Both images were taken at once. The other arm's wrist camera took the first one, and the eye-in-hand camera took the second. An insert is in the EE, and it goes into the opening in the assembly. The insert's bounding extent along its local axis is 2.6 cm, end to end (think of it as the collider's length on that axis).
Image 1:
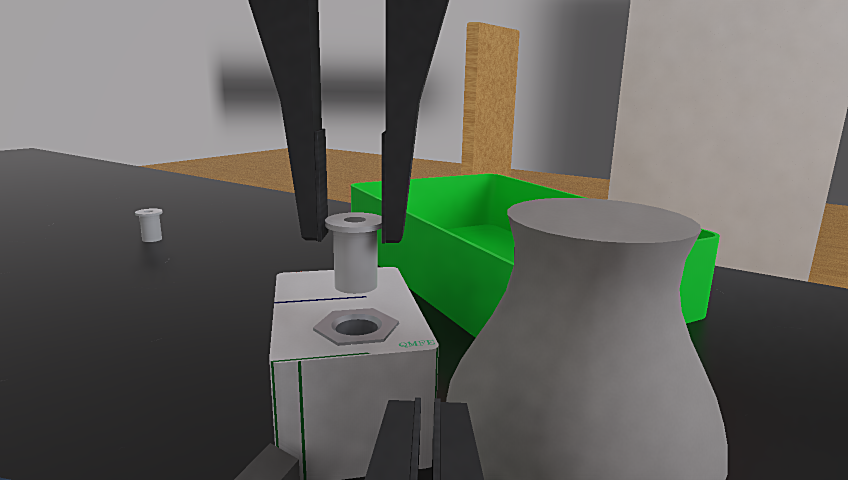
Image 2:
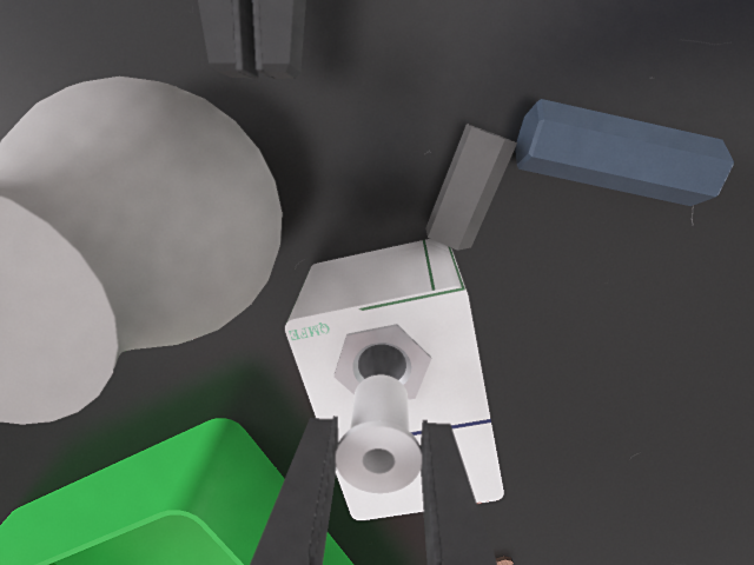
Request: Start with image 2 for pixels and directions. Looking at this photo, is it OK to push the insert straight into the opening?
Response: Yes. It's lined up and straight, so push it straight in.
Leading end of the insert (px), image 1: (356, 285)
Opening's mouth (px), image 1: (356, 324)
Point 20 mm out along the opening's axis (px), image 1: (356, 275)
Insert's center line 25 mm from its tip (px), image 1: (355, 222)
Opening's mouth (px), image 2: (382, 368)
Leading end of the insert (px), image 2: (381, 397)
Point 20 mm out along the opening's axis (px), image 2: (380, 406)
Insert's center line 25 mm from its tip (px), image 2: (378, 458)
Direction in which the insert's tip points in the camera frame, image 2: [0.03, -0.39, 0.92]
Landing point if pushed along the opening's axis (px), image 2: (382, 367)
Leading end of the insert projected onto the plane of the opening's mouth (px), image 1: (356, 324)
